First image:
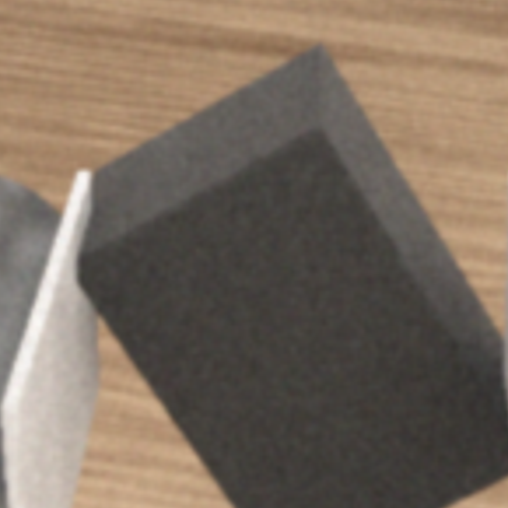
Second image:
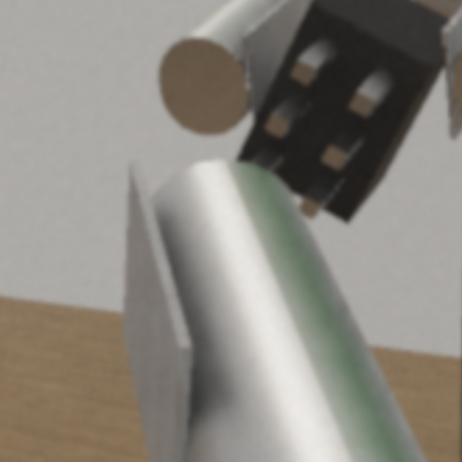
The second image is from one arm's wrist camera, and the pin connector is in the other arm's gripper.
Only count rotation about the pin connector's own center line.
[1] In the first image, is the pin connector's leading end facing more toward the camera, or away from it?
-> Away

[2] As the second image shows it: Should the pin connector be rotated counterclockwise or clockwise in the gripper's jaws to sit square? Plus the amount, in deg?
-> 31° counterclockwise

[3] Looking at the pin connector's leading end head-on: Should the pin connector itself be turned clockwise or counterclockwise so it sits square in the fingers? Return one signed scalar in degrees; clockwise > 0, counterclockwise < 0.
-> -31
